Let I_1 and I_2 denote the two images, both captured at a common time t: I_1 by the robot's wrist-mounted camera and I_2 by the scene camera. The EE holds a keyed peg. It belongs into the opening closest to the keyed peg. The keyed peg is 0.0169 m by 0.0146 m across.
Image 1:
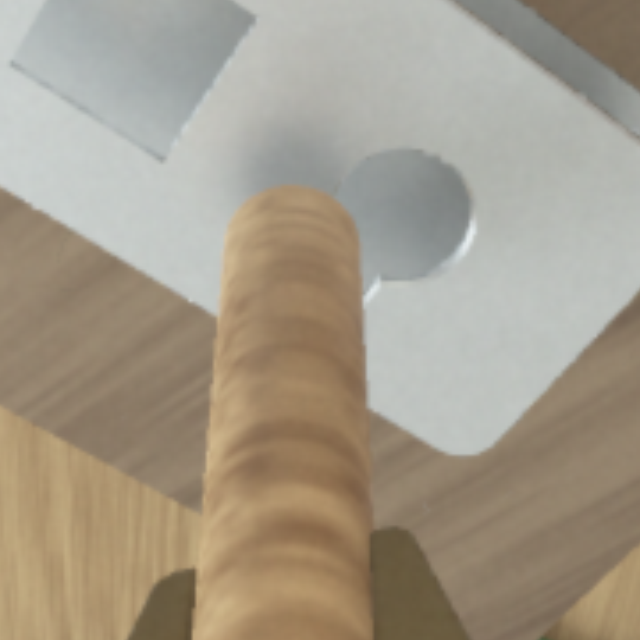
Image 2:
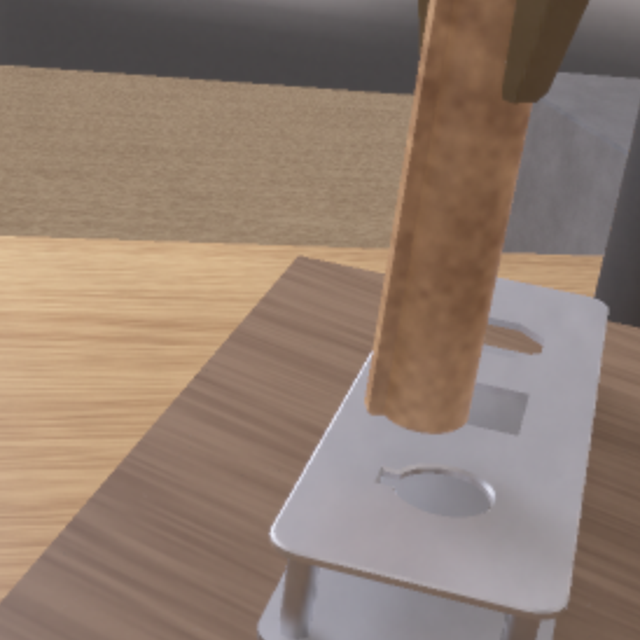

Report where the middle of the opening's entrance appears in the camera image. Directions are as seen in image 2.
(443, 489)
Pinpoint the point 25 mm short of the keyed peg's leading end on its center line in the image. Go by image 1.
(290, 373)
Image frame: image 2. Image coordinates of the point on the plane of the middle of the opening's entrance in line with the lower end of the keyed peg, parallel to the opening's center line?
(415, 452)
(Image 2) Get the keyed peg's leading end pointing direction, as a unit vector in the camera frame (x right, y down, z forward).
[-0.14, 0.88, 0.45]
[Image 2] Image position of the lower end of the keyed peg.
(422, 415)
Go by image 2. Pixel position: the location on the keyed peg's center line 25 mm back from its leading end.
(449, 271)
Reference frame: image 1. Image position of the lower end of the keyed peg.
(291, 246)
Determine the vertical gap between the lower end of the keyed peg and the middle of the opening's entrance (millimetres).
7.0
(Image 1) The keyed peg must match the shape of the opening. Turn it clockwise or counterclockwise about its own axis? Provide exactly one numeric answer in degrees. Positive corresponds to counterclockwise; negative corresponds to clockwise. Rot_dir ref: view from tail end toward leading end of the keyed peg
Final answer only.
-21
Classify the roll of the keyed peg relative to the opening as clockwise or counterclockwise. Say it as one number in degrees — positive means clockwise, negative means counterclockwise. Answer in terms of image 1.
-21
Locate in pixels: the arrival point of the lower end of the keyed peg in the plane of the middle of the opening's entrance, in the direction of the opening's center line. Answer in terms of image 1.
(292, 215)
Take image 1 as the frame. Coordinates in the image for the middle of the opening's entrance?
(401, 220)
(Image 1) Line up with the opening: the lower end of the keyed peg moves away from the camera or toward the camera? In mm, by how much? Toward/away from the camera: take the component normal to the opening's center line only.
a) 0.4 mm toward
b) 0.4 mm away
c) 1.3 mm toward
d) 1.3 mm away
d
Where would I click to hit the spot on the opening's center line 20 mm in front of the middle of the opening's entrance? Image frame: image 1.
(409, 314)
